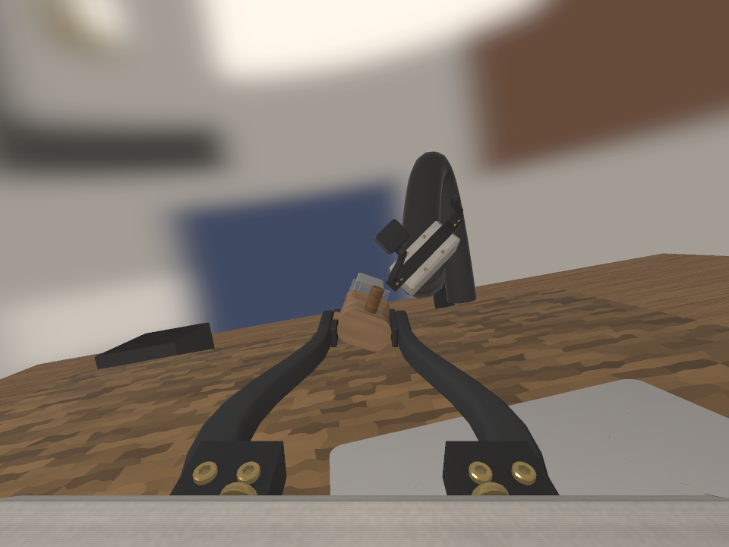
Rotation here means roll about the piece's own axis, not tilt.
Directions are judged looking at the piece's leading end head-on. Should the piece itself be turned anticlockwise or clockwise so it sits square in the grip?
Clockwise

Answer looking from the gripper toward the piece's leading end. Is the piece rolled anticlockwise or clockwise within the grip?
Clockwise

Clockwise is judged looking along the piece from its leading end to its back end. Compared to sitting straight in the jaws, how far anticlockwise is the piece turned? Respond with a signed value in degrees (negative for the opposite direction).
19

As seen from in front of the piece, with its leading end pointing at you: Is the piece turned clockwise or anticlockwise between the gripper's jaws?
Anticlockwise
